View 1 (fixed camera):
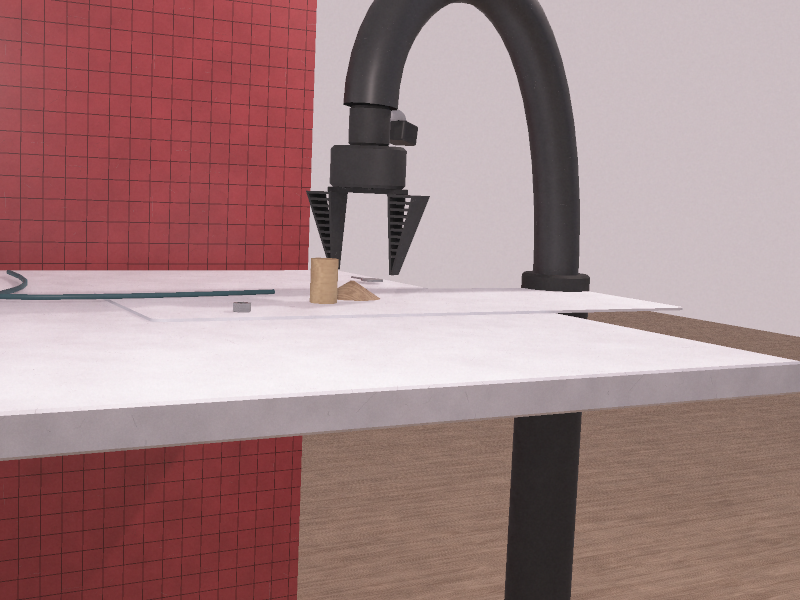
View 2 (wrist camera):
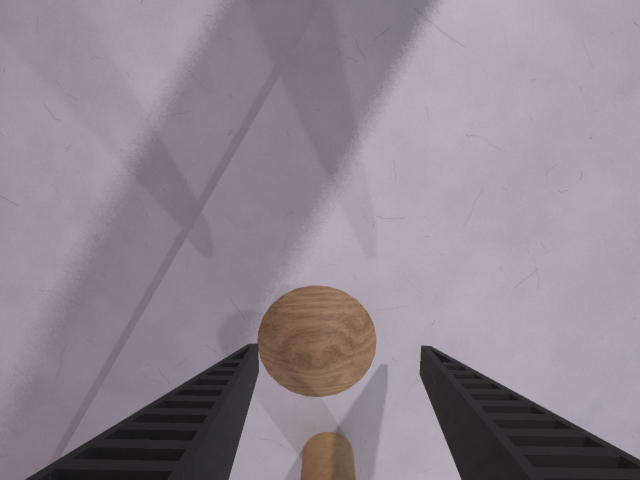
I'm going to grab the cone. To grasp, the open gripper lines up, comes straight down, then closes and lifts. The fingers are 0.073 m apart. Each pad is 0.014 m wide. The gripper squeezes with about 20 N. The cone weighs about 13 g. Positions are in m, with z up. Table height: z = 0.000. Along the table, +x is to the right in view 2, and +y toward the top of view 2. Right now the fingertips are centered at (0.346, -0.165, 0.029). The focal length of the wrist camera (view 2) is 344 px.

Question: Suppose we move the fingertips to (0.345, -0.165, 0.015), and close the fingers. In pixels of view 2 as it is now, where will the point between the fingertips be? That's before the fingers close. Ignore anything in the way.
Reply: (335, 344)

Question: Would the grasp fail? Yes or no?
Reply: Yes

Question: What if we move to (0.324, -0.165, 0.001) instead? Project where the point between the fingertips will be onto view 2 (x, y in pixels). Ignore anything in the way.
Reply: (294, 332)

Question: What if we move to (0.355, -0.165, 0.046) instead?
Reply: (363, 382)
